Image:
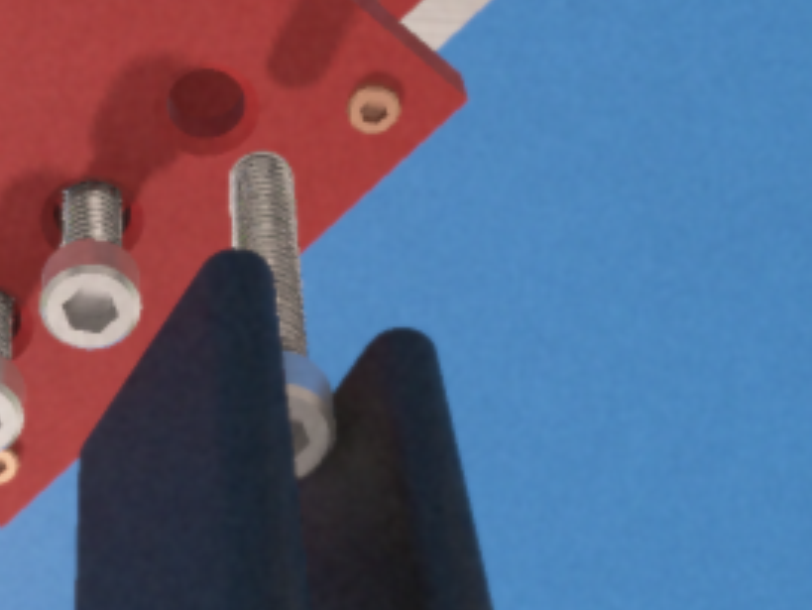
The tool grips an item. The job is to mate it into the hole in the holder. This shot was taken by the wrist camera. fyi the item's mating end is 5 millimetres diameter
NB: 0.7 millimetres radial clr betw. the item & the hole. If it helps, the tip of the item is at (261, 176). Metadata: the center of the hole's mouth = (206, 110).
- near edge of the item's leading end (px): (259, 149)
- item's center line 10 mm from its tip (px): (265, 241)
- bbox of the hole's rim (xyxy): [167, 74, 246, 144]
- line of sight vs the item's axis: 29°
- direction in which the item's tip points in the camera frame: [0.00, -0.44, 0.90]
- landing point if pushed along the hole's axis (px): (256, 133)
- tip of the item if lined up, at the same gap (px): (209, 152)

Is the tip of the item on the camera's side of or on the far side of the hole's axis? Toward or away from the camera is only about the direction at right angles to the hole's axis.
far side

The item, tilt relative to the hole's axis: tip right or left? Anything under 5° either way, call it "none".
none

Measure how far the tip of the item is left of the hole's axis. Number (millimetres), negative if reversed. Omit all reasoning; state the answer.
-3.8

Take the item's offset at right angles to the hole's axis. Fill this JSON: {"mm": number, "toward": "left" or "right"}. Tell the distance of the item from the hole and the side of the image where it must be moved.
{"mm": 3.8, "toward": "left"}

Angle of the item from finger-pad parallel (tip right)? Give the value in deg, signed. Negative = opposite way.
2
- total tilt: 2°
